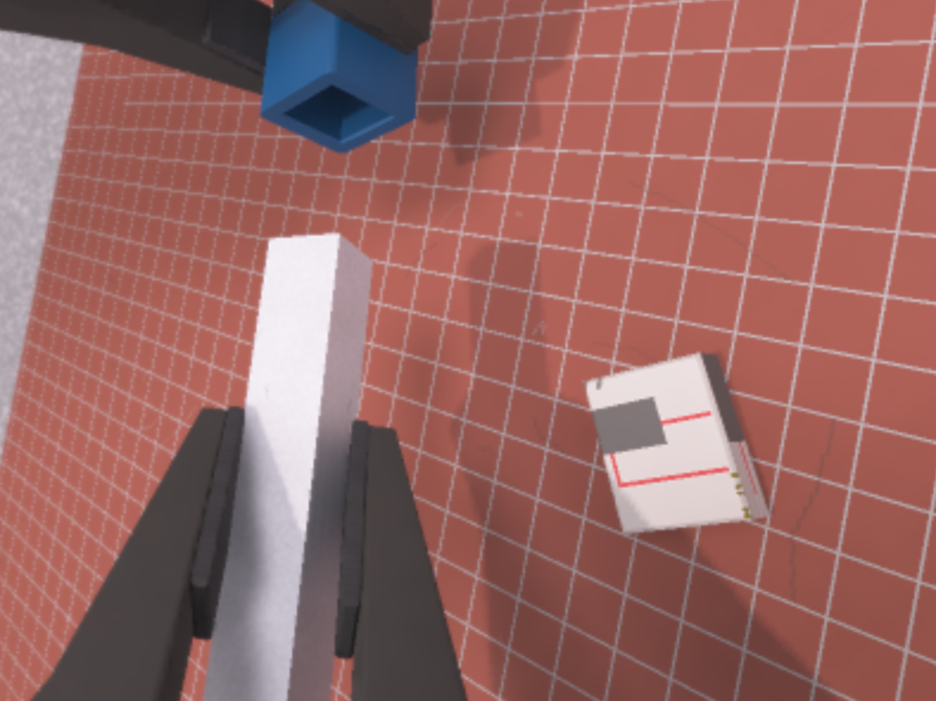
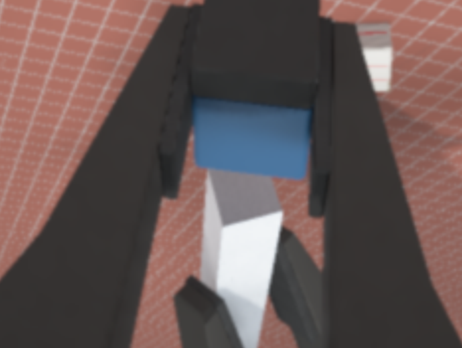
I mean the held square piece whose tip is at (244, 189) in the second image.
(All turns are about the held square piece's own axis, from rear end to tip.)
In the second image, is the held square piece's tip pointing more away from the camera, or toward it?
toward
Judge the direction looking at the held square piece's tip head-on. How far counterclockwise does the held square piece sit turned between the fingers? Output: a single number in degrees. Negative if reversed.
-27
